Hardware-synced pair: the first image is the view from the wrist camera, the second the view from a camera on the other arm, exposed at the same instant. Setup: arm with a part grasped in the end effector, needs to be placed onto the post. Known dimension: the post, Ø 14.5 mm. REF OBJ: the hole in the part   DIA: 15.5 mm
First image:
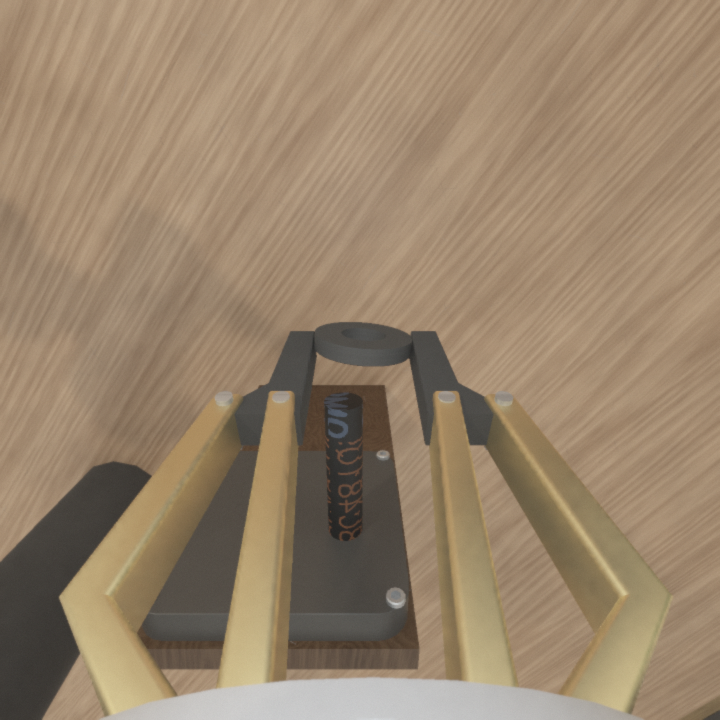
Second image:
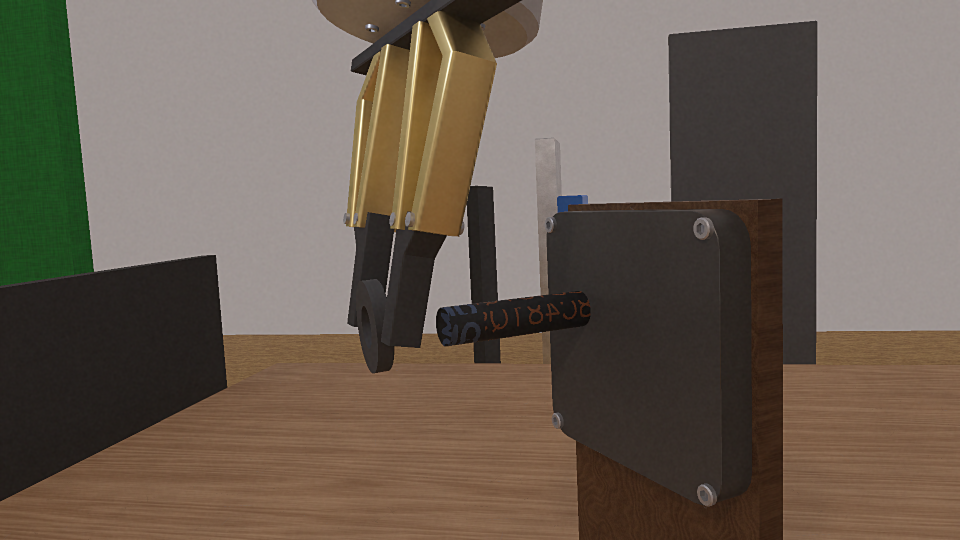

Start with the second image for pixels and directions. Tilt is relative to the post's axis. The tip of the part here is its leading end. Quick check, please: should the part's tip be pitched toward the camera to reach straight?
No
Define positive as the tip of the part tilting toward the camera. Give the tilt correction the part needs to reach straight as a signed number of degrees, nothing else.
-5
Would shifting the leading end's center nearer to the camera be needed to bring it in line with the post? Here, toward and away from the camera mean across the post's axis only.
yes
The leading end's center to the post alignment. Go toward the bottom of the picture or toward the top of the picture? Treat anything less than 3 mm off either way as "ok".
down
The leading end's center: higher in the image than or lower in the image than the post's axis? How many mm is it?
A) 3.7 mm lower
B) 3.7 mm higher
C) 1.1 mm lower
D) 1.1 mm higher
B
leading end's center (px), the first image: (362, 350)
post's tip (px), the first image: (343, 400)
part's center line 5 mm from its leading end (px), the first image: (363, 336)
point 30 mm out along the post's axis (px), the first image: (342, 323)
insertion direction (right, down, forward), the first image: [0.00, 0.93, 0.37]
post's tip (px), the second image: (443, 327)
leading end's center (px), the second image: (382, 324)
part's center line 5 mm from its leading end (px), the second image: (368, 326)
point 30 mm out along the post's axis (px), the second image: (364, 337)
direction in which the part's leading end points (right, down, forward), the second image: [0.93, -0.12, 0.36]
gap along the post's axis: 21.1 mm
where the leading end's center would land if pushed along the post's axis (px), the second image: (435, 317)
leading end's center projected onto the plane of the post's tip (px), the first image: (362, 403)
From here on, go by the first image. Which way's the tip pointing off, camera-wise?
Toward the camera.
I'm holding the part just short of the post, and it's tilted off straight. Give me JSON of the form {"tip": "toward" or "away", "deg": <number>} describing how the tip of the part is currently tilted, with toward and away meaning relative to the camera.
{"tip": "toward", "deg": 2}
